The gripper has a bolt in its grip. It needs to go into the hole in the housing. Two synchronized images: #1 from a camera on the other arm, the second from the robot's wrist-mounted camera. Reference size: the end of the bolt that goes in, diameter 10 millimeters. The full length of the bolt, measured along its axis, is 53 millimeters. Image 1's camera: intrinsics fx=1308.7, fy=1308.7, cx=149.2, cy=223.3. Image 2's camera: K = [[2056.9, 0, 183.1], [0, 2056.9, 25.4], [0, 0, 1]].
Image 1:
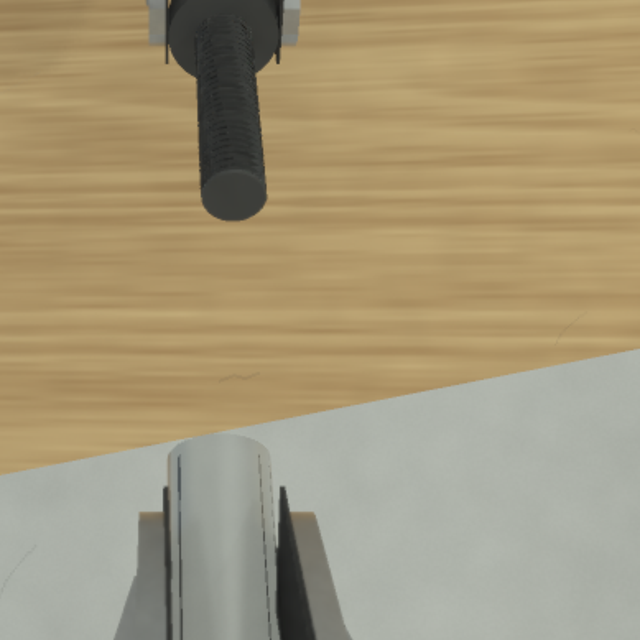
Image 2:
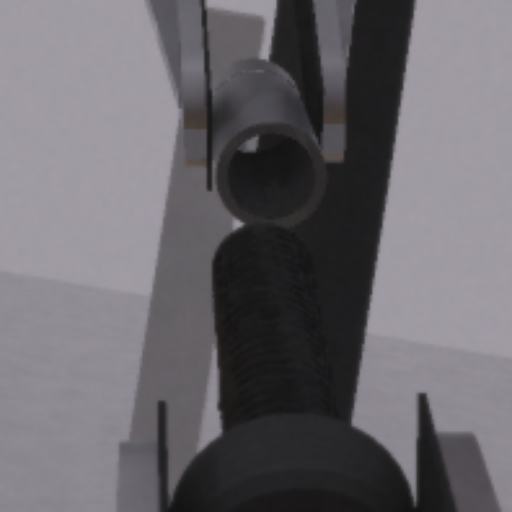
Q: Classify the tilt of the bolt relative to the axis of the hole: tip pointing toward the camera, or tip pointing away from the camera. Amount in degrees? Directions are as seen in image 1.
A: Toward, 10°
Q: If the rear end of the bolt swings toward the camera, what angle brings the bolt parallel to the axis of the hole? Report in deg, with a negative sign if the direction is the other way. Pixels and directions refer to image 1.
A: 10
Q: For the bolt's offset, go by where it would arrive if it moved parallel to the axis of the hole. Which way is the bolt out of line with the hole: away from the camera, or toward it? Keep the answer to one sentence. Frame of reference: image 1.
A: It is out of line toward the camera.
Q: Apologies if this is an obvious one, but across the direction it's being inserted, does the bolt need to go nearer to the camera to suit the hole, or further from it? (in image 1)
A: further
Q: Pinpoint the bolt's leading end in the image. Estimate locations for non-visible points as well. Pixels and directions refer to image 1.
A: (233, 197)
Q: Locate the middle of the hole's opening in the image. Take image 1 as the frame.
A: (218, 460)
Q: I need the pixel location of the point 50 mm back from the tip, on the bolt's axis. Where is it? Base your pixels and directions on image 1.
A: (222, 19)
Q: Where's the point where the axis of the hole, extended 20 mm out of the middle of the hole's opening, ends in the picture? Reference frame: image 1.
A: (213, 331)
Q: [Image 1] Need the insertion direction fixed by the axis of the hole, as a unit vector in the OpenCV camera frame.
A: [0.00, 0.76, -0.65]
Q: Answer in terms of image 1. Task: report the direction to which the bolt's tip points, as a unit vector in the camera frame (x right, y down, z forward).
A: [-0.01, 0.64, -0.77]
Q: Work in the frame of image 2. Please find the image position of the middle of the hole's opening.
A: (271, 176)
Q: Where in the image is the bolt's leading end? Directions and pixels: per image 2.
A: (261, 265)
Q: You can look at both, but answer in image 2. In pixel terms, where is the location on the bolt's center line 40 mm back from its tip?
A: (288, 492)
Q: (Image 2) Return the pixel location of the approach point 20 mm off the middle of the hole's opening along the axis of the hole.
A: (283, 221)
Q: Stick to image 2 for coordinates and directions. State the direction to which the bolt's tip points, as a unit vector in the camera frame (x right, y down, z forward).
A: [-0.02, -0.34, 0.94]
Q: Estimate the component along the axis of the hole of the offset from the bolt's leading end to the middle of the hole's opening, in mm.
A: 42.7 mm
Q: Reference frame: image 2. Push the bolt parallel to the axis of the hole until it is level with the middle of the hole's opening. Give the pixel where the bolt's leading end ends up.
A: (240, 162)
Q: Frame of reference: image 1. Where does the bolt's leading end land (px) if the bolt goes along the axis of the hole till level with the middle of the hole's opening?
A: (248, 453)
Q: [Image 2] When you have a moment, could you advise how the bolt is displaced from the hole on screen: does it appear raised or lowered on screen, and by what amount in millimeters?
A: Raised, 1.7 mm
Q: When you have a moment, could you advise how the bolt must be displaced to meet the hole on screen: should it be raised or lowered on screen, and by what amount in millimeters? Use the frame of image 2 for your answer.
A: Lowered, 1.7 mm
